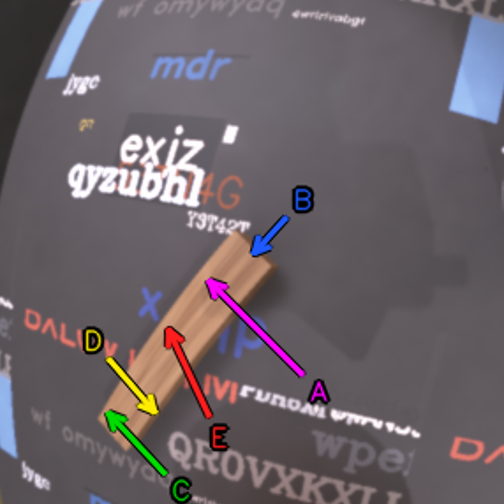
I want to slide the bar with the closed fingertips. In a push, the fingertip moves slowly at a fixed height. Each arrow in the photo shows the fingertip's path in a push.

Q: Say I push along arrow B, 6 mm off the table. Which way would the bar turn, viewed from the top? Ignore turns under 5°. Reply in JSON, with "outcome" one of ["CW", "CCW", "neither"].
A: {"outcome": "neither"}
